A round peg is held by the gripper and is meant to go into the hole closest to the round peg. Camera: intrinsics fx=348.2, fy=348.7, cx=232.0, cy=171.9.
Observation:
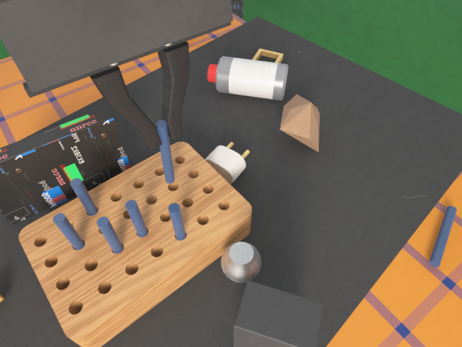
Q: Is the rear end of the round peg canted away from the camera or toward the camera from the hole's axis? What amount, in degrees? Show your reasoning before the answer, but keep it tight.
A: Tip at (170, 179)
50 mm back along its center line: (163, 136)
If it were straight, that would be at (160, 137)
The difference has a component of 0.3 px away from the camera
At about 0.97 px/mm, that's 0.3 / 0.97 = 0.3 mm
Its rear end leans asin(0.3 / 50) = 0° that way
Final answer: 0 degrees
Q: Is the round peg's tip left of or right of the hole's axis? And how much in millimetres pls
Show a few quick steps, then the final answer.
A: Tip at (170, 179), hole at (173, 186)
Gap along the axis ≈ 5.5 mm
Pushed straight in, it lands at (171, 183)
Its miss has a component of 1.5 px left
Scale that way ≈ 1.2 px/mm
Offset = 1.5 / 1.2 = 1.2 mm
Final answer: 1.2 mm left
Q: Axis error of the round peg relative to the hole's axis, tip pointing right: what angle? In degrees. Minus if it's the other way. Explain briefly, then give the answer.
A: Tip at (170, 179)
50 mm back along its center line: (163, 136)
If it were straight, that would be at (160, 137)
The difference has a component of 3.3 px right
At about 1.4 px/mm, that's 3.3 / 1.4 = 2.4 mm
Its rear end leans asin(2.4 / 50) = 3° that way, so its tip points left
Final answer: -3
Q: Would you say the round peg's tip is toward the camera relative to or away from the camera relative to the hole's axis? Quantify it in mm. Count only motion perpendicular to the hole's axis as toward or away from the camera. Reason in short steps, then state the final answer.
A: Tip at (170, 179), hole at (173, 186)
Gap along the axis ≈ 5.5 mm
Pushed straight in, it lands at (171, 183)
Its miss has a component of 3.3 px away from the camera
Scale that way ≈ 0.93 px/mm
Offset = 3.3 / 0.93 = 3.5 mm
Final answer: 3.5 mm away
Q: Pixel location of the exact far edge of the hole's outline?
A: (172, 182)
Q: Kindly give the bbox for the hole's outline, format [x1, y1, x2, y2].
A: [167, 182, 178, 191]
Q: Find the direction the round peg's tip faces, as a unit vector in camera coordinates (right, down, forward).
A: [-0.04, 0.64, 0.77]
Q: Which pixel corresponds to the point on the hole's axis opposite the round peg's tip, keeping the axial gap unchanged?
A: (172, 182)
